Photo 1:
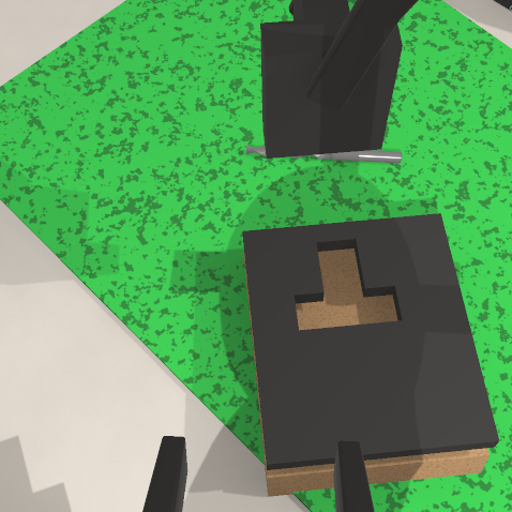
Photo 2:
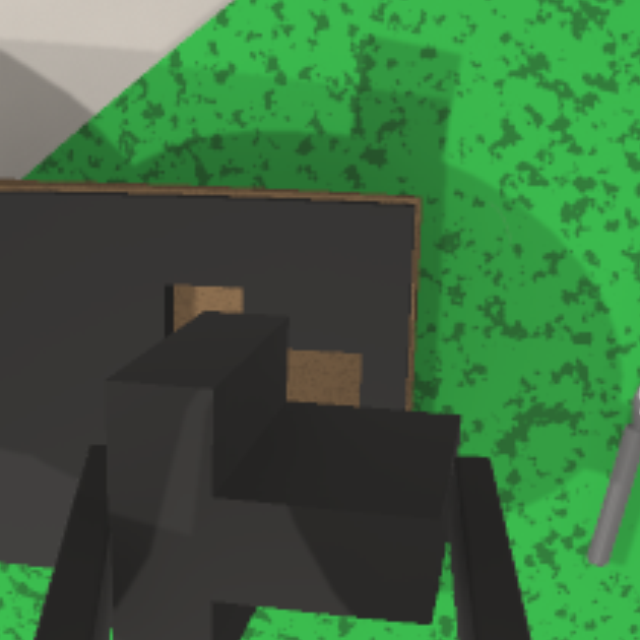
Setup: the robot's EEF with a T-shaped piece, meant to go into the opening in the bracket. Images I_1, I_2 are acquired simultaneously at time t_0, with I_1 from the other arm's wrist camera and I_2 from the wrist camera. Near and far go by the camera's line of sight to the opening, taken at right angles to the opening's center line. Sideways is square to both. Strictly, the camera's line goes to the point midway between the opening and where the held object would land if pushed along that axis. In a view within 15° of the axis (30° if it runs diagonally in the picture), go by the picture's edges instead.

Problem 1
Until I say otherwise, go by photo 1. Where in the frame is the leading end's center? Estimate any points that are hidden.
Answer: (317, 109)

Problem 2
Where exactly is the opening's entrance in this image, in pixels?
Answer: (343, 281)

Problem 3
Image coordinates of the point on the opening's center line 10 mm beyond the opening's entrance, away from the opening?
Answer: (345, 267)

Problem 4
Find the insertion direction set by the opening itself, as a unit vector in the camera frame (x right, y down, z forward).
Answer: [0.01, 0.42, 0.91]

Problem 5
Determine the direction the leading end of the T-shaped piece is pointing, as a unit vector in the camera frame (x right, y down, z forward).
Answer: [0.01, 0.38, 0.92]

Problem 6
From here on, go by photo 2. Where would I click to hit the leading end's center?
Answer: (328, 446)

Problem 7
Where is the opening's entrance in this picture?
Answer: (261, 387)

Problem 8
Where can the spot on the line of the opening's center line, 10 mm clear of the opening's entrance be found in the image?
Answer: (252, 399)

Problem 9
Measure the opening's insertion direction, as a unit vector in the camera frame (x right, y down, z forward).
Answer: [0.15, -0.24, 0.96]

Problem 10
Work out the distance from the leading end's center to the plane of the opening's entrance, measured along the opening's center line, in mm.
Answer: 71 mm

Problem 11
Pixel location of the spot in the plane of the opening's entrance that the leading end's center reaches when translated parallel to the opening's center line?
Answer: (371, 340)

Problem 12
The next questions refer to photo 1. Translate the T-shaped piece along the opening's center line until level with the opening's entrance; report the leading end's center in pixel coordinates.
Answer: (309, 239)

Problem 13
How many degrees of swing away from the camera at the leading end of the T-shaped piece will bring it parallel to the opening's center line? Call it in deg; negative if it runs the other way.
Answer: -2

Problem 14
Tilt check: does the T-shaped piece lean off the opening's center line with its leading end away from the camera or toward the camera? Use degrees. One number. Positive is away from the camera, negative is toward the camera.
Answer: 2

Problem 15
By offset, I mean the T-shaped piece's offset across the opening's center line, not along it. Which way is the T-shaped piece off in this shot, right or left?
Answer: It's off to the left.

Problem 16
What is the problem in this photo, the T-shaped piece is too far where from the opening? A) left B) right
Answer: A

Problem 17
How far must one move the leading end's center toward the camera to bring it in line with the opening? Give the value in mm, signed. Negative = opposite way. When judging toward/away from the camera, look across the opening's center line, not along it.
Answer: 20
